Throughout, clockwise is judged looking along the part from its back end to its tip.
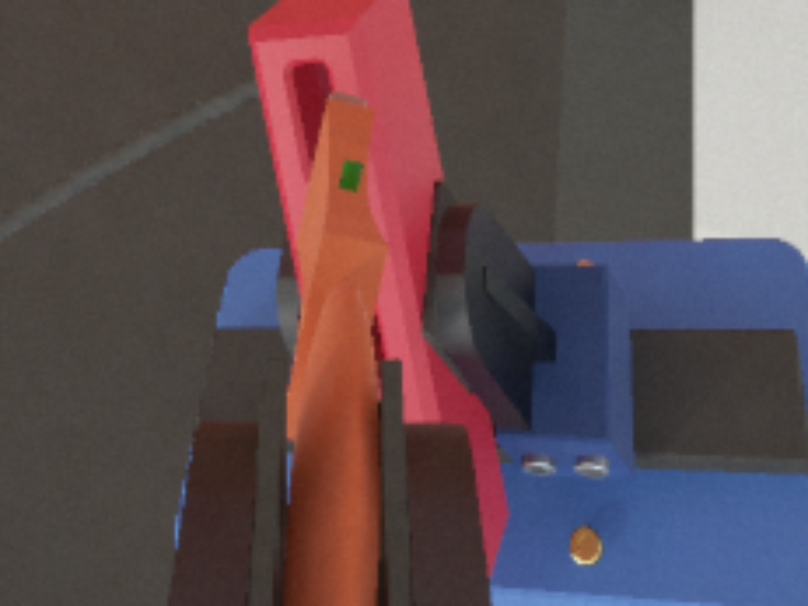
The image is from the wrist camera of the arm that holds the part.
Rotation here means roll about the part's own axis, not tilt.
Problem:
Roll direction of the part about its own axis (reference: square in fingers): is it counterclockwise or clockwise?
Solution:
Clockwise
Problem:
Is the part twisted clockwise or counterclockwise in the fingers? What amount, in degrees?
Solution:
Clockwise, 12 degrees
